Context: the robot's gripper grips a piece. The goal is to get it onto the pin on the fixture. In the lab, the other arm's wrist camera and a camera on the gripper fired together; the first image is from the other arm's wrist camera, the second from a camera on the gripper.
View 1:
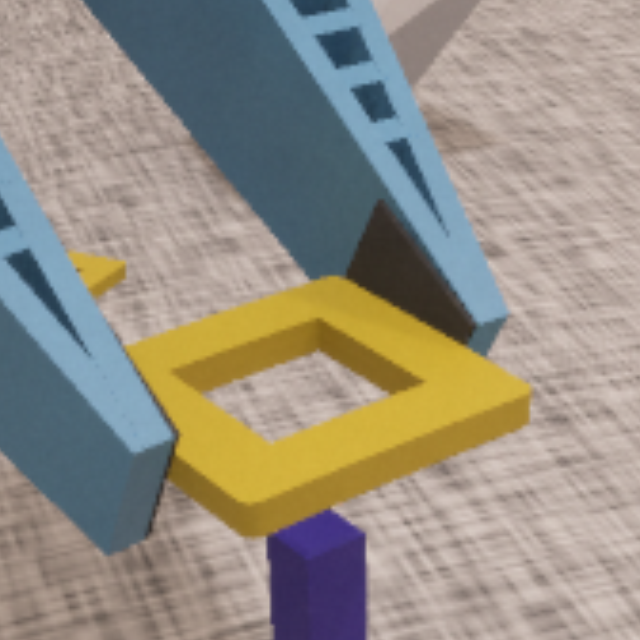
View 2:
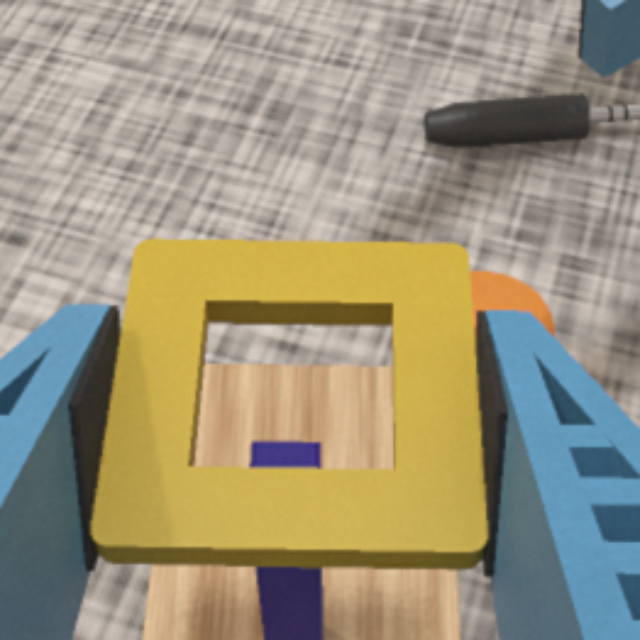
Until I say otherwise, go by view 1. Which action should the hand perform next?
It's lined up and straight, so push it straight on.
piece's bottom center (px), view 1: [296, 411]
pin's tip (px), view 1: [315, 526]
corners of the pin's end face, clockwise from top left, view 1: [273, 524], [322, 503], [358, 528], [308, 550]
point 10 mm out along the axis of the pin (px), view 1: [313, 447]
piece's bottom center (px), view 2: [296, 403]
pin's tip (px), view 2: [284, 469]
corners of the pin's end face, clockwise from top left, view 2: [256, 442], [315, 443], [314, 497], [252, 496]
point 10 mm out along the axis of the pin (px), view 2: [281, 423]
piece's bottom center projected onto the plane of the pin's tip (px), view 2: [299, 473]
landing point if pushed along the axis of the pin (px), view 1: [300, 530]
